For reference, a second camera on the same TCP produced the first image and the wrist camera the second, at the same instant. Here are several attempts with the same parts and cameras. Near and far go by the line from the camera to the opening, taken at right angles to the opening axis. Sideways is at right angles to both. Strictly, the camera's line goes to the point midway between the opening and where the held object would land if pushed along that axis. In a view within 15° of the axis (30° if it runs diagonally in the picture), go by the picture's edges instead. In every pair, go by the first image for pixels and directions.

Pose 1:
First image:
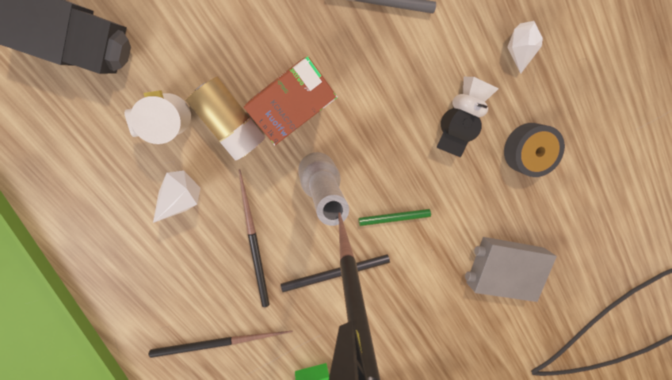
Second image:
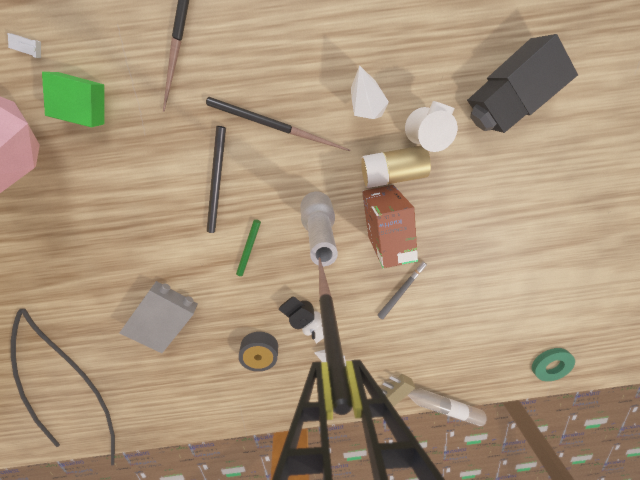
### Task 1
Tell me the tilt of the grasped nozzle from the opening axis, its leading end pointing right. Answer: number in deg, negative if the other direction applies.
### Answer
6
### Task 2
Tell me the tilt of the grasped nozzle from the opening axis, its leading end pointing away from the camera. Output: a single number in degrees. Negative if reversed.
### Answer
-1
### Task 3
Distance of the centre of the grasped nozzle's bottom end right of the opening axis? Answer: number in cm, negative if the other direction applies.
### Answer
0.26
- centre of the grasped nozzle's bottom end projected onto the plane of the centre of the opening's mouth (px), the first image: (339, 213)
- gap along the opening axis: 0.09 cm

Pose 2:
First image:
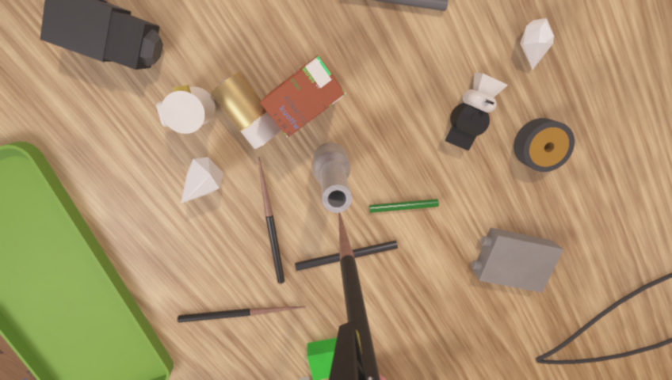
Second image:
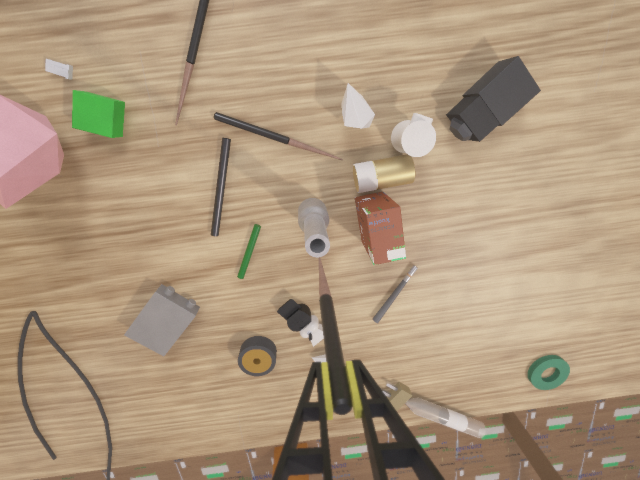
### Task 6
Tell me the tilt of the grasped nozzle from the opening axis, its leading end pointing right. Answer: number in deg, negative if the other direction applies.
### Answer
0
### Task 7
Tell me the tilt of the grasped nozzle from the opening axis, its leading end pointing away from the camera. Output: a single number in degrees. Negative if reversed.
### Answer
0
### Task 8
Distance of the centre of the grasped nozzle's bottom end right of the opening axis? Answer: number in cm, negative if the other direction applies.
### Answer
0.00
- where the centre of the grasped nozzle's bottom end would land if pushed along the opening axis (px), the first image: (336, 198)
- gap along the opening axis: 2.20 cm

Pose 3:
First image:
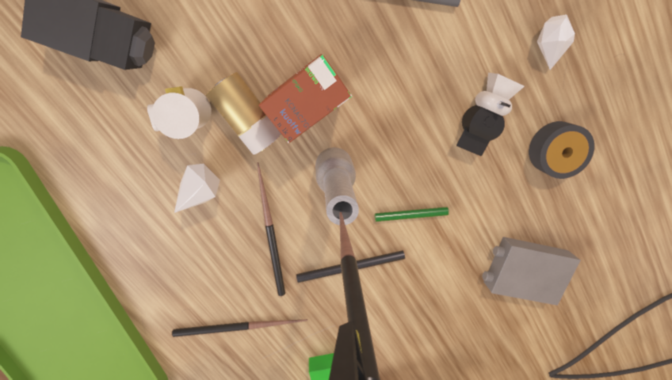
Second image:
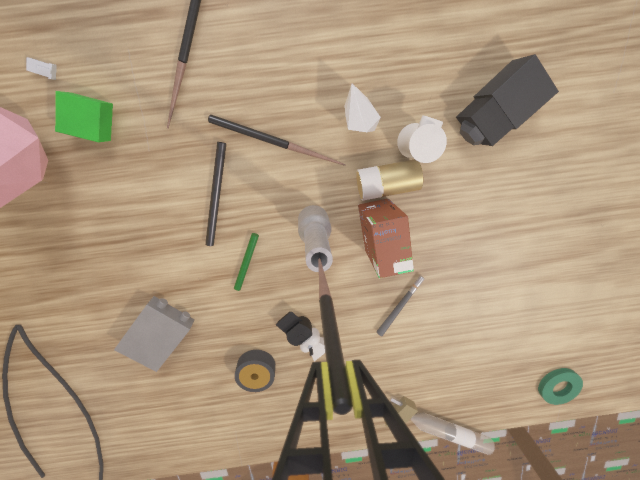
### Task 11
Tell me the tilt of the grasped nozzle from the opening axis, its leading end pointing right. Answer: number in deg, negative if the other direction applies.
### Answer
0
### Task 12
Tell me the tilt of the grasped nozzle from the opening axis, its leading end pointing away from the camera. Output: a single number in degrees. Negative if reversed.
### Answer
0
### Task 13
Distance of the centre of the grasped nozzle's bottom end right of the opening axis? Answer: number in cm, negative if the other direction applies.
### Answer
-0.14
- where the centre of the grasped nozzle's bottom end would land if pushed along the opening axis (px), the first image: (340, 211)
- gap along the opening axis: 0.22 cm

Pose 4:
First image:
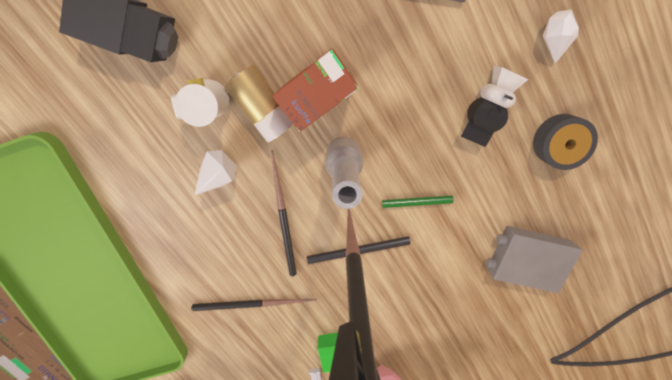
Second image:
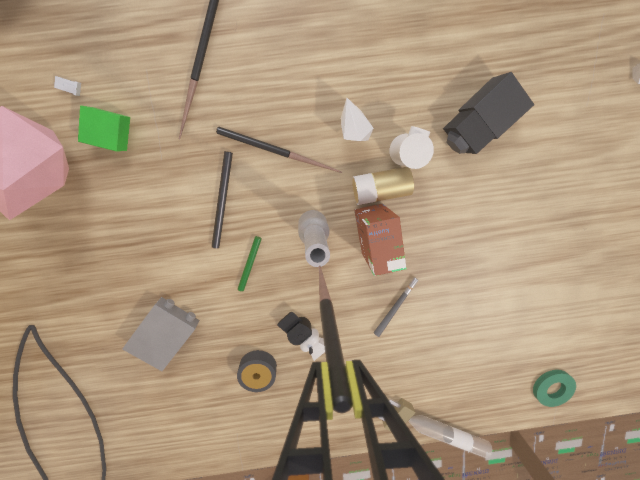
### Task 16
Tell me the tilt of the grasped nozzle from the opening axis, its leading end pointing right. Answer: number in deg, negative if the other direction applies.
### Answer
0
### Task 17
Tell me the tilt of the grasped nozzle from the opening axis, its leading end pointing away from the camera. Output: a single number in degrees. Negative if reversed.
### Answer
0
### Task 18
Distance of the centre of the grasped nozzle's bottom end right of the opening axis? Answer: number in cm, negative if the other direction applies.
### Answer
-0.01
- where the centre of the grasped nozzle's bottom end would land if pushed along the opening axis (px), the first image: (347, 194)
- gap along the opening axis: 2.09 cm

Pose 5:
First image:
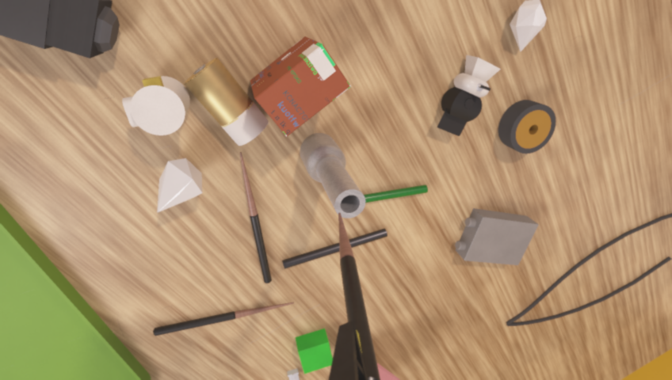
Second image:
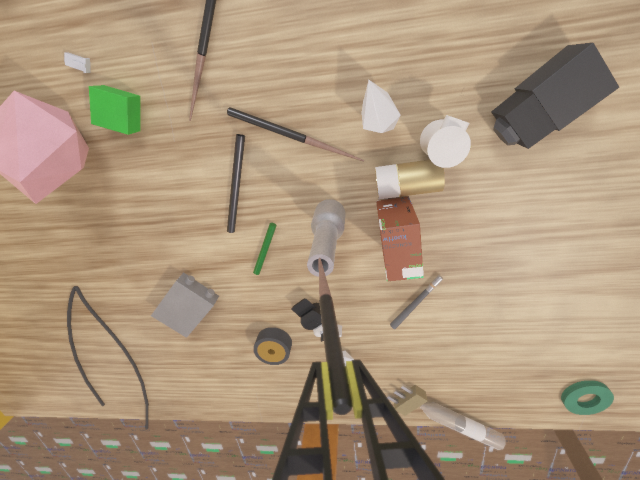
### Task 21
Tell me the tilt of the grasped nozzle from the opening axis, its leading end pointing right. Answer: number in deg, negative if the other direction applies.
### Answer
7
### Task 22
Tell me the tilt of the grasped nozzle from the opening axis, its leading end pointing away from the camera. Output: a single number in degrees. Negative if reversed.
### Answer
10
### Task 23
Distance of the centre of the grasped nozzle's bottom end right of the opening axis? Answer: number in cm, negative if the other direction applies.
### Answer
-0.76
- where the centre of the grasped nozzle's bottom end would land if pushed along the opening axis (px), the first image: (338, 210)
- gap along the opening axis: 0.34 cm

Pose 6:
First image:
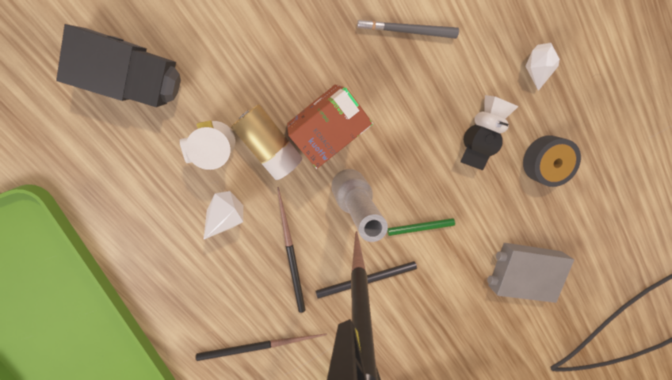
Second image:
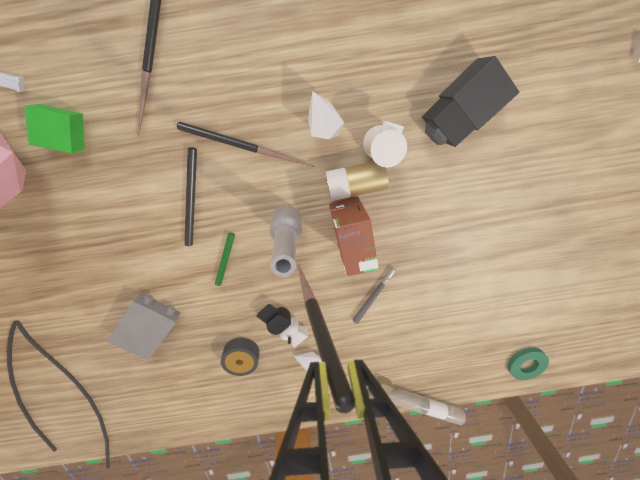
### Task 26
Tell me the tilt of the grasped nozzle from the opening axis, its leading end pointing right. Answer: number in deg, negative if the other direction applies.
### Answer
7
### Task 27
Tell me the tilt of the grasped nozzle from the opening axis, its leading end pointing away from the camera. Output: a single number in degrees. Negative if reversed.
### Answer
8
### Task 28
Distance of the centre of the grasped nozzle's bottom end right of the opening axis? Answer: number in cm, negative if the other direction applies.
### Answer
-0.95
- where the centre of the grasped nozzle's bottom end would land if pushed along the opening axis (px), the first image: (351, 221)
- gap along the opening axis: 1.61 cm
